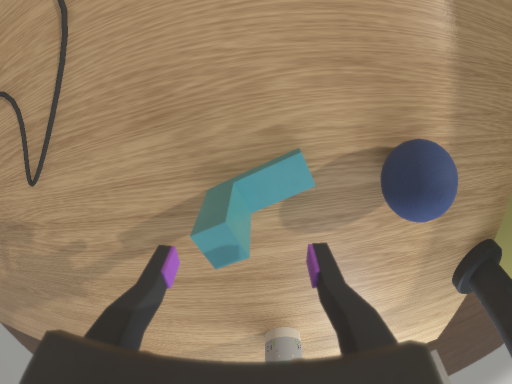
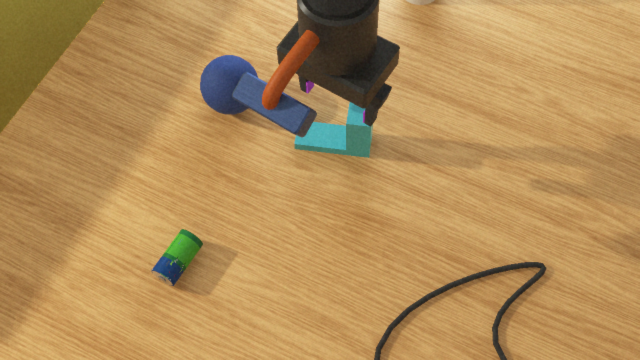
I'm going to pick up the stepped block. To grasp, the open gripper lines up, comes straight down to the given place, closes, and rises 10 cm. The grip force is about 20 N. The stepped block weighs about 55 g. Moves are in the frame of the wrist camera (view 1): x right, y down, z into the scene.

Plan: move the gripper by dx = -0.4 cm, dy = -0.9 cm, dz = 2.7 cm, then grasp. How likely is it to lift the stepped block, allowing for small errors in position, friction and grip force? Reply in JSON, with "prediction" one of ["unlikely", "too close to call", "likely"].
{"prediction": "too close to call"}

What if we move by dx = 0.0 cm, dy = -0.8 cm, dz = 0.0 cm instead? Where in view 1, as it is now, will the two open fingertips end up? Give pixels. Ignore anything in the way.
(177, 237) and (307, 235)

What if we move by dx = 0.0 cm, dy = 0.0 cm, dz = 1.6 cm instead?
(187, 247) and (301, 245)

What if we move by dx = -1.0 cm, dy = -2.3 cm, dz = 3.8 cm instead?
(180, 203) and (278, 201)

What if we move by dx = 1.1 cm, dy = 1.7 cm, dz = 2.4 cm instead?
(210, 273) and (316, 270)
